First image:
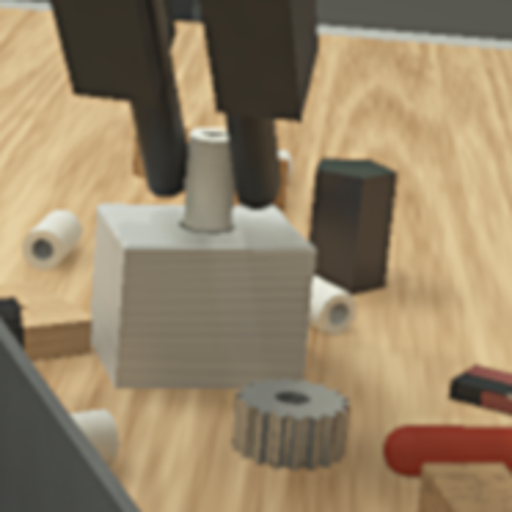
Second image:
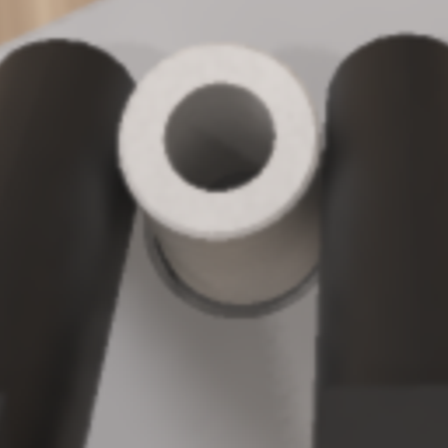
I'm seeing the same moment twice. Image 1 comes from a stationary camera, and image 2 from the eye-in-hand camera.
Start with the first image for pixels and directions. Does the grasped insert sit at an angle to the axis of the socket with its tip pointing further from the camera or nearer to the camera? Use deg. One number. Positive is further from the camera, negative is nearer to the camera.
0
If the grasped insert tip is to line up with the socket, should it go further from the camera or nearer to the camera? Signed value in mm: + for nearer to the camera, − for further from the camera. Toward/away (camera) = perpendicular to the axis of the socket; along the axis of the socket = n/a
0
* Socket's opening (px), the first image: [207, 225]
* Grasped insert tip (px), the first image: [207, 225]
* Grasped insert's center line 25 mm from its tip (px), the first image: [214, 137]
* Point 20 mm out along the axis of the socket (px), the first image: [212, 155]
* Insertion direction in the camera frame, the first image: [-0.07, 0.96, 0.29]
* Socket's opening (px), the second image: [243, 217]
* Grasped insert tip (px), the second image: [244, 217]
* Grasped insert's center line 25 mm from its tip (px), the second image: [220, 140]
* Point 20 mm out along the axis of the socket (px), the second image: [224, 157]
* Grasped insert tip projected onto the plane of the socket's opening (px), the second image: [244, 218]
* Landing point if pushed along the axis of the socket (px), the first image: [207, 225]
